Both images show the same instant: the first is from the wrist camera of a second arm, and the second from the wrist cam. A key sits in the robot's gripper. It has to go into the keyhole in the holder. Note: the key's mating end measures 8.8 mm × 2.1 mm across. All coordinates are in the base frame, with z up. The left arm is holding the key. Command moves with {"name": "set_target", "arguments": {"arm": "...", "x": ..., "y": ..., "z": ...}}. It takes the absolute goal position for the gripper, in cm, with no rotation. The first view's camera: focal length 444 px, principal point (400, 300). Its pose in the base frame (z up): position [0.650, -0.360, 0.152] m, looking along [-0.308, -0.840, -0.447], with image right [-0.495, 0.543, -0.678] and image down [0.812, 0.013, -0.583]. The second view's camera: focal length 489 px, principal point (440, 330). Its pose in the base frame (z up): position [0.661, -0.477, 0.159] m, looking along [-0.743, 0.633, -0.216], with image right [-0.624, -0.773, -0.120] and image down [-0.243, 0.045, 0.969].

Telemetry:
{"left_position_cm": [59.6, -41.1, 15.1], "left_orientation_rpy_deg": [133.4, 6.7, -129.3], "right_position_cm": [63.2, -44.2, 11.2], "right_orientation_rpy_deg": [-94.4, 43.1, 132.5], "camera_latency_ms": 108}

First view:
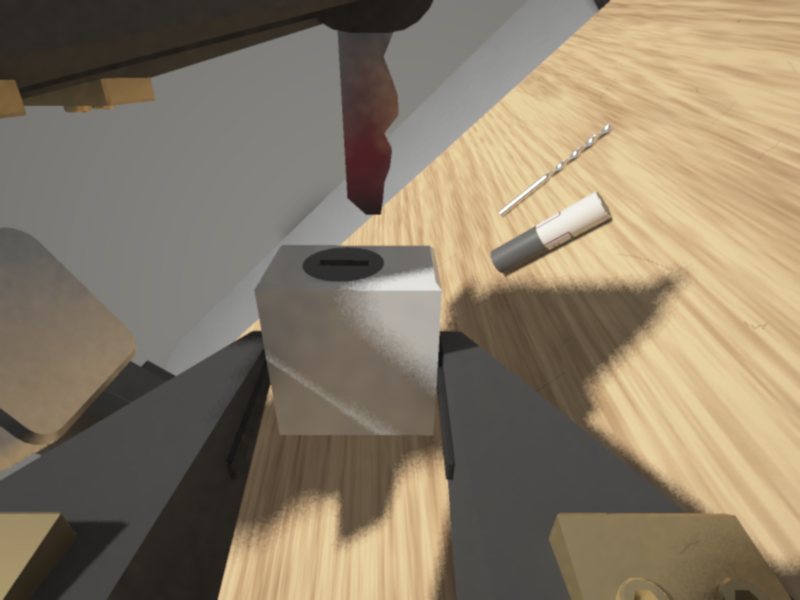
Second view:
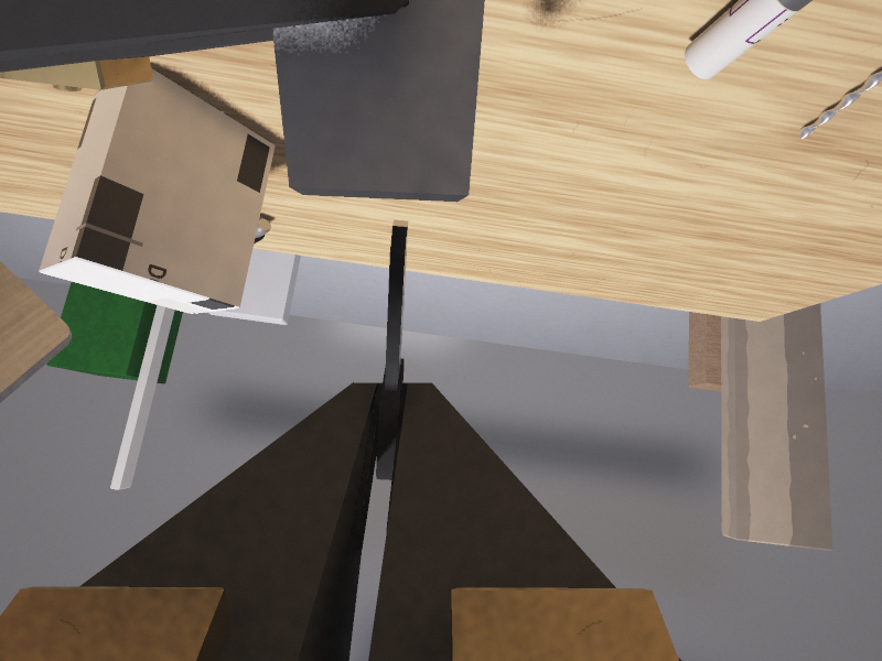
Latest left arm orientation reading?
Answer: [133.4, 6.7, -129.3]

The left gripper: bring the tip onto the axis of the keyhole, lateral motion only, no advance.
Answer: {"name": "set_target", "arguments": {"arm": "left", "x": 60.0, "y": -41.3, "z": 15.5}}

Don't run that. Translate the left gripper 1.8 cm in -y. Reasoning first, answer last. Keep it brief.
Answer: Now at [59.6, -41.1, 15.1]
Move by [0.0, -1.8, 0.0]
x: 59.6 + 0.0 = 59.6
y: -41.1 - 1.8 = -42.9
z: 15.1 + 0.0 = 15.1
Answer: {"name": "set_target", "arguments": {"arm": "left", "x": 59.6, "y": -42.9, "z": 15.1}}
